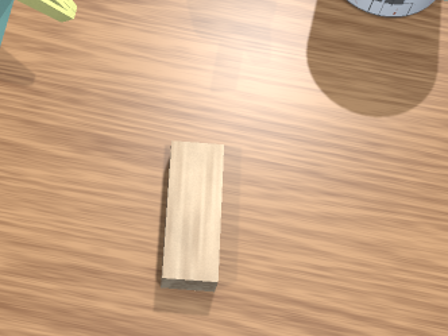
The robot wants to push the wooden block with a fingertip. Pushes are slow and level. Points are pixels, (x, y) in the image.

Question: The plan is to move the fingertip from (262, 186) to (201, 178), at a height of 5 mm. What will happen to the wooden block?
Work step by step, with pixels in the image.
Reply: In the image, it goes mostly left.
The center of mass is at (192, 215).
The push's line passes above the center of mass.
Pushing left, above the center of mass, turns it counterclockwise.
Answer: It slides, and turns counterclockwise by about 35° (seen from above).
